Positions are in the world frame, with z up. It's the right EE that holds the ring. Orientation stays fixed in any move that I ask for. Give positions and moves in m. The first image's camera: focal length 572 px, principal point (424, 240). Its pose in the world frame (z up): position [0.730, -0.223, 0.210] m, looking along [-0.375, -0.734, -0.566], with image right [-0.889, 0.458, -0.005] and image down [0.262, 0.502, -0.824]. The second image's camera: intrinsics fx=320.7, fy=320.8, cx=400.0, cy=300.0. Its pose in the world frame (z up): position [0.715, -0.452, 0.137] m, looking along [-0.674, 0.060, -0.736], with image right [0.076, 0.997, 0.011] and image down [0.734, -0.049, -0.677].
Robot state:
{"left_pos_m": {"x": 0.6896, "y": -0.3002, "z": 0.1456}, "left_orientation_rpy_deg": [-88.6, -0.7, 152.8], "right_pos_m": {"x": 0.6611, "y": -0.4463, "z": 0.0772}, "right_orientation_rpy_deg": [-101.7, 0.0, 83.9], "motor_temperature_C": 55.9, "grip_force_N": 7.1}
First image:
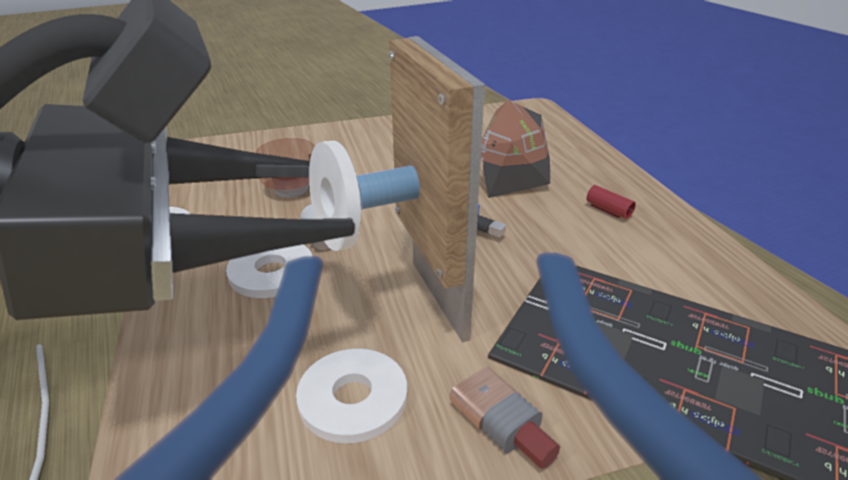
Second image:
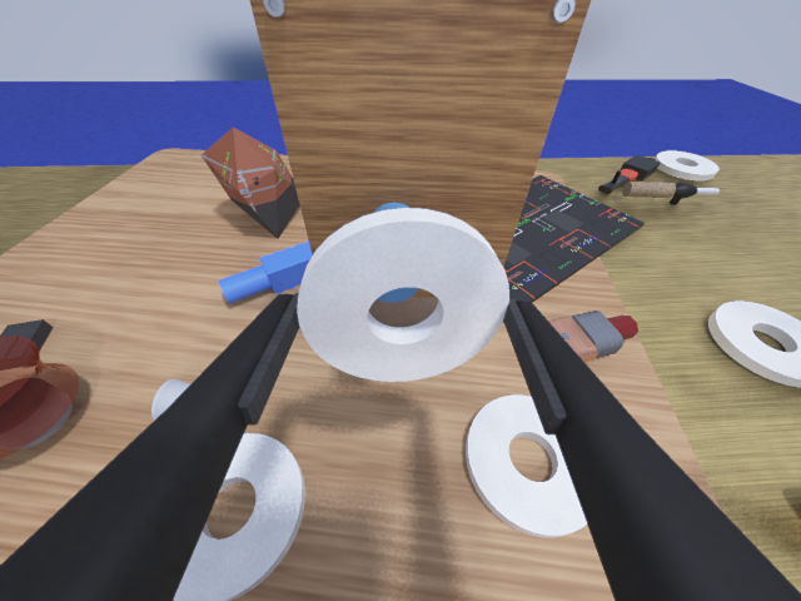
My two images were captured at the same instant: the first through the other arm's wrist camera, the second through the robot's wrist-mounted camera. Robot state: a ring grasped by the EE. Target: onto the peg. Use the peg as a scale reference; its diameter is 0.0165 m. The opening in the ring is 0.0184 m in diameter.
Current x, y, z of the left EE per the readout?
{"x": 0.6896, "y": -0.3002, "z": 0.1456}
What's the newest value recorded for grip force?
7.1 N
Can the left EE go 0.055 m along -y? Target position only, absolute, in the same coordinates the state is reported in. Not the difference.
{"x": 0.6896, "y": -0.3552, "z": 0.1456}
